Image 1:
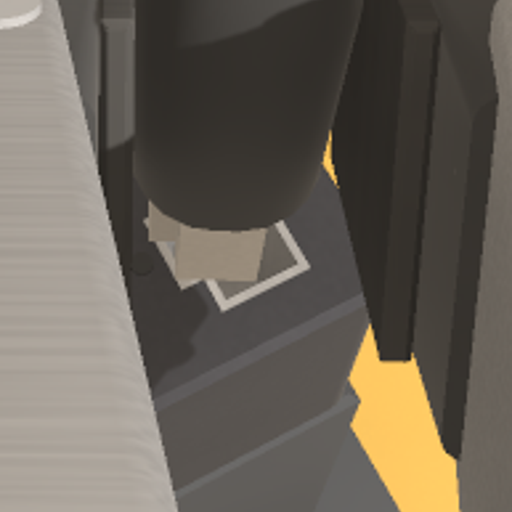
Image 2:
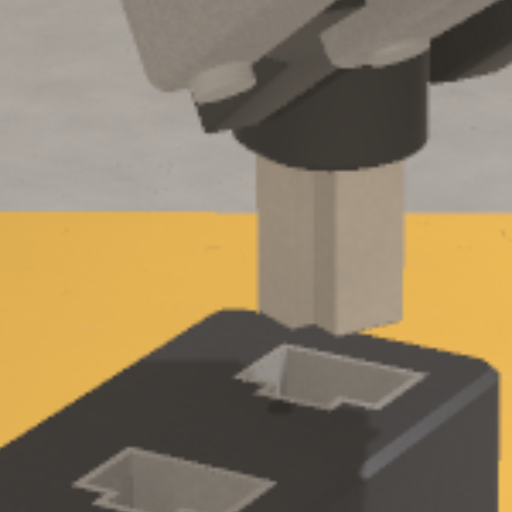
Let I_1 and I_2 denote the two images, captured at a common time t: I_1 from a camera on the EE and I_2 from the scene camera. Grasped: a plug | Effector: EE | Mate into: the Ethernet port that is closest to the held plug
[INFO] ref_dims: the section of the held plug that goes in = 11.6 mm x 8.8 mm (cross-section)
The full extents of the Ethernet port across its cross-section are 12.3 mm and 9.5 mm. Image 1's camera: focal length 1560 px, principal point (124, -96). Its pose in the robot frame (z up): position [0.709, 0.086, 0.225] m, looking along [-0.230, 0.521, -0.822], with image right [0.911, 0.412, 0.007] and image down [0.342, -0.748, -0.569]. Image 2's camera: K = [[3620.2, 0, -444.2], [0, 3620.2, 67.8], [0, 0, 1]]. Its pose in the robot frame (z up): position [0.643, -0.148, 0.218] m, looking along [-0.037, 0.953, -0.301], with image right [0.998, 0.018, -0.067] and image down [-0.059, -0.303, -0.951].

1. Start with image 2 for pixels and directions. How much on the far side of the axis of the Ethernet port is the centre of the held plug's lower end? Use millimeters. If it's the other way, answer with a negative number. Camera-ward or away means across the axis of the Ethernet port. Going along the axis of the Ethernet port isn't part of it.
-3.0

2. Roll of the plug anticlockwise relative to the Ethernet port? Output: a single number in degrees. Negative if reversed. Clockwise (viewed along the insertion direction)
-27

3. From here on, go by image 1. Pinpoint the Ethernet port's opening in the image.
(228, 222)

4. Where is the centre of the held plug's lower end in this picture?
(213, 215)

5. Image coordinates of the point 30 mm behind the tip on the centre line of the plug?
(237, 37)

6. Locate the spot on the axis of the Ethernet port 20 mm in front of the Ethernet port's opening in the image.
(243, 120)

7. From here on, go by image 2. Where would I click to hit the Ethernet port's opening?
(330, 376)

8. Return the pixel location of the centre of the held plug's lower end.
(329, 308)

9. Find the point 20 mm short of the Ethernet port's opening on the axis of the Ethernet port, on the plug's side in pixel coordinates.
(329, 156)

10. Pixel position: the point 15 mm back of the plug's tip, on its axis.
(329, 140)

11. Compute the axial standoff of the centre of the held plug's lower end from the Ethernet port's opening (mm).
7.4 mm

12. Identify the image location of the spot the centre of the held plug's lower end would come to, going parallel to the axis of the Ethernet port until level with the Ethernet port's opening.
(330, 390)

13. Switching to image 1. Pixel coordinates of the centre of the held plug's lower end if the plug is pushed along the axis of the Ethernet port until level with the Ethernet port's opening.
(209, 249)

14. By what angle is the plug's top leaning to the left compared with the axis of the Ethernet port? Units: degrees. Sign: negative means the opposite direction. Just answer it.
0
